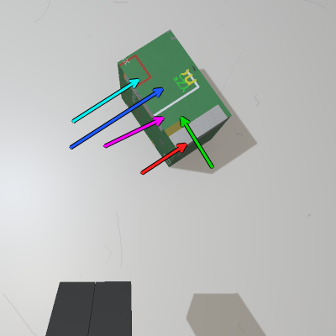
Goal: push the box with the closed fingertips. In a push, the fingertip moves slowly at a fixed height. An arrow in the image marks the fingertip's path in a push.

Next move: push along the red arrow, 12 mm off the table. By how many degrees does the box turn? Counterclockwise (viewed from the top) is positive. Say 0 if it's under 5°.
36
